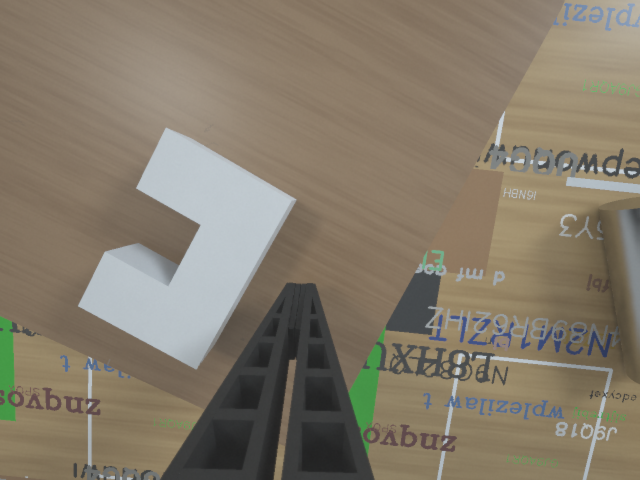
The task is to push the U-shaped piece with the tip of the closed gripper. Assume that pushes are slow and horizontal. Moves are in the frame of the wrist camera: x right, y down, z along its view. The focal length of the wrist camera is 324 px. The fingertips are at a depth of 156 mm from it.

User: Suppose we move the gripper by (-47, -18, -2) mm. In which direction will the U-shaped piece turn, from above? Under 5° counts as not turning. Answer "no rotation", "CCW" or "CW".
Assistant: no rotation

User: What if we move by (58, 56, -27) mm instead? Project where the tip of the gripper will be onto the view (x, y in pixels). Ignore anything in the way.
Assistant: (441, 447)
